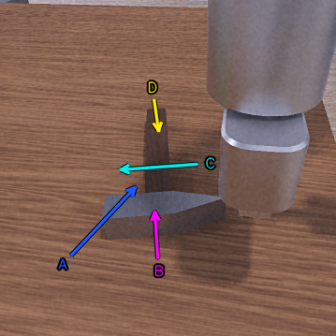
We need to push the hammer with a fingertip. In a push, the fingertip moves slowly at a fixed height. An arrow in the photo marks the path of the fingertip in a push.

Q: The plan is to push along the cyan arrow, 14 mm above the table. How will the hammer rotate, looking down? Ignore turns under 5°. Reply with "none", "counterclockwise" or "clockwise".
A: counterclockwise
